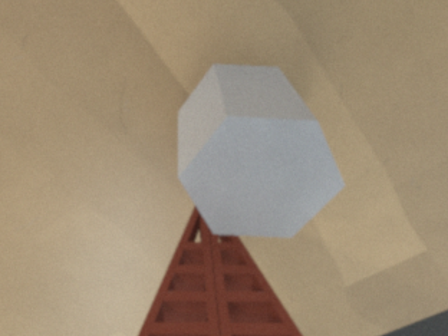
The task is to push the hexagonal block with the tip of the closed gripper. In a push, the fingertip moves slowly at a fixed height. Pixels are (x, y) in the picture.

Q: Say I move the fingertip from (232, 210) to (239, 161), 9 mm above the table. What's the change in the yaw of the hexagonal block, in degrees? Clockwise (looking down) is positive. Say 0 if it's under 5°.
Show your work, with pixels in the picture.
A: In the picture, it goes mostly up.
The center of mass is at (248, 142). Projected to the push's height, it's at (243, 127).
The push's line passes through the center of mass.
Pushing up, through the center of mass, slides it with almost no turn.
Answer: 0
